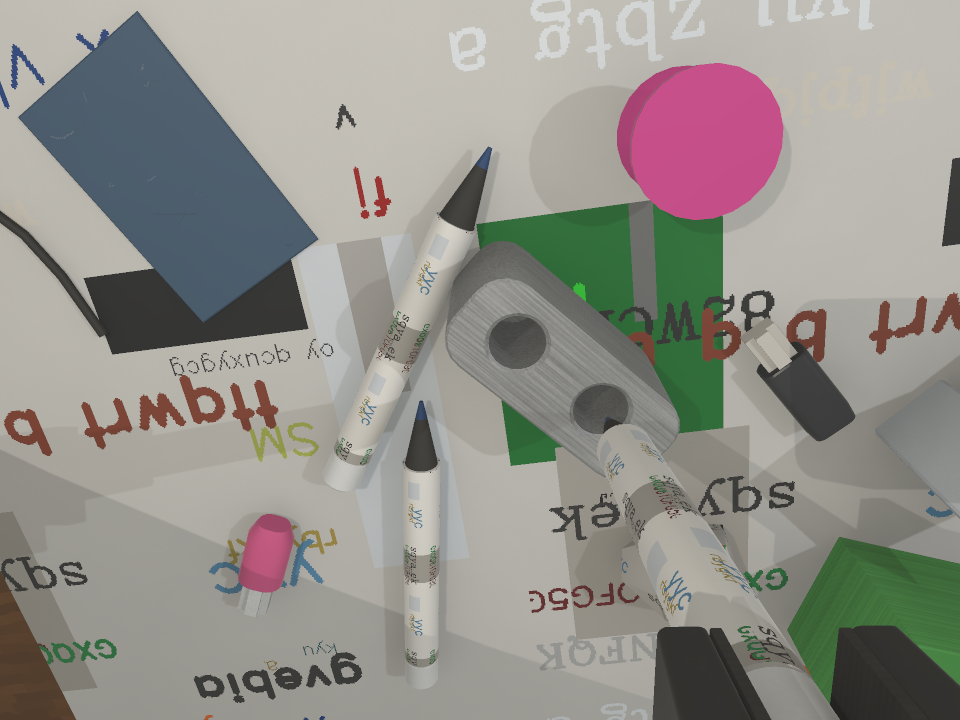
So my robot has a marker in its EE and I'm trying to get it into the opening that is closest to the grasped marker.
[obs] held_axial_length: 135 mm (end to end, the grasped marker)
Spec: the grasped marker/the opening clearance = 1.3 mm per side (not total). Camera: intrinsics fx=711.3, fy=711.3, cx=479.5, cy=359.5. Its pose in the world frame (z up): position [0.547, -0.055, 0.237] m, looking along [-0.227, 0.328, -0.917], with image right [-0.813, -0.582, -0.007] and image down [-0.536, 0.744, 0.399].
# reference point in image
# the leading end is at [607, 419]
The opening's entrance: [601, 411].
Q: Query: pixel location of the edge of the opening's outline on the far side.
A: [608, 434]
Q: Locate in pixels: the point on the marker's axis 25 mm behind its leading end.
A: [623, 448]
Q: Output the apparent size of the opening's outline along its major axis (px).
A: 56 px
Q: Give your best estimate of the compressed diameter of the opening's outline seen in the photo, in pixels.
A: 48 px
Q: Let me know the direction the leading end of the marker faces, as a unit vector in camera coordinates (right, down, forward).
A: [0.01, -0.23, 0.97]
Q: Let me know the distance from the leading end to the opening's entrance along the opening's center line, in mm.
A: 6 mm
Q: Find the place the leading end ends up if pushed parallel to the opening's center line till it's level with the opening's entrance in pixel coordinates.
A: [604, 409]
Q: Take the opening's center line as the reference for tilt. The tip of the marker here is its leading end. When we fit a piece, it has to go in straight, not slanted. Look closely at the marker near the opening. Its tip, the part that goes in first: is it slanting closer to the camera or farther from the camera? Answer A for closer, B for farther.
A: B
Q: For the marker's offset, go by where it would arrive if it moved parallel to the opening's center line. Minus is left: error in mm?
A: 1 mm
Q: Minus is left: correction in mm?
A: -1 mm
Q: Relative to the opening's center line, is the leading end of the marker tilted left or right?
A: left
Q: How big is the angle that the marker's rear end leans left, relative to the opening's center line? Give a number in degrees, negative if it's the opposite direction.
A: -4
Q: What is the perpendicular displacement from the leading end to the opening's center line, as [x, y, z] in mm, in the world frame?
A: [0.2, 1.2, 0.0]
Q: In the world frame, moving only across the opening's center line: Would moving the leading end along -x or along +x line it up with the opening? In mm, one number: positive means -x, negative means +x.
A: 0
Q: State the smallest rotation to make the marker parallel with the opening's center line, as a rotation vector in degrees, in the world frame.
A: [-8, -6, 0]
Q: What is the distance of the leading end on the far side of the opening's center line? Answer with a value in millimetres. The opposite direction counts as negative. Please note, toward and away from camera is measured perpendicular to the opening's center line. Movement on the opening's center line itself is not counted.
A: 0
